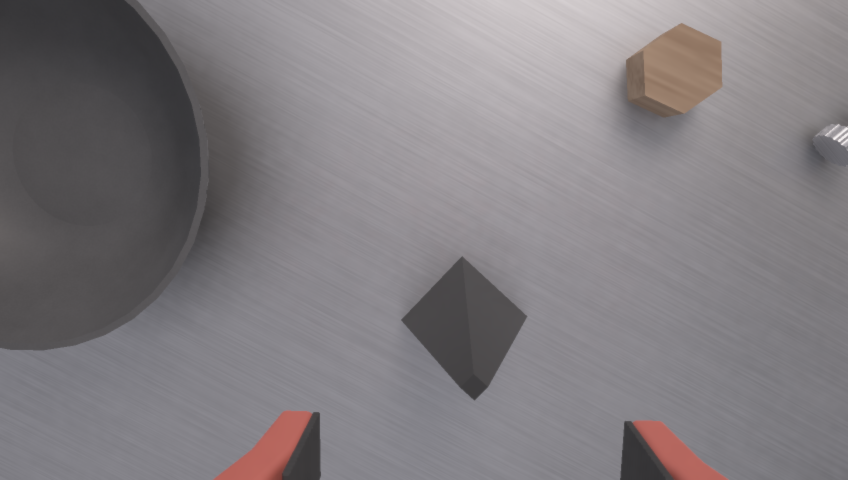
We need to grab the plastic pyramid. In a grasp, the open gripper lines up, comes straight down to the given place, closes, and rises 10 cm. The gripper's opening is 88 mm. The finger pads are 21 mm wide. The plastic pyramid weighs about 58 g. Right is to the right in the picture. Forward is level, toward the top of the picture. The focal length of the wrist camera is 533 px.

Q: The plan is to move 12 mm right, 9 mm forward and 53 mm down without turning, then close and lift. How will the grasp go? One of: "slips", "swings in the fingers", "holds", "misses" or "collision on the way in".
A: holds

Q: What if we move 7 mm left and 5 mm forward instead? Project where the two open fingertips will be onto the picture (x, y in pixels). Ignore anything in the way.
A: (297, 426) and (599, 435)
